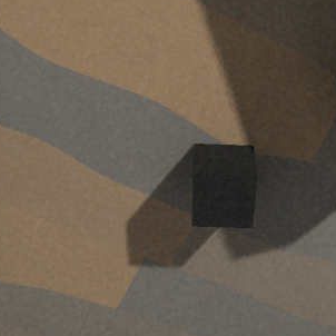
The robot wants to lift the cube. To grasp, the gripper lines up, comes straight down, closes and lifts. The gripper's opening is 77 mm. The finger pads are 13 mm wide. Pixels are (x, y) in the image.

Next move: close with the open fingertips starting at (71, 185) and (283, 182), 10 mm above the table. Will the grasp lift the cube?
Yes
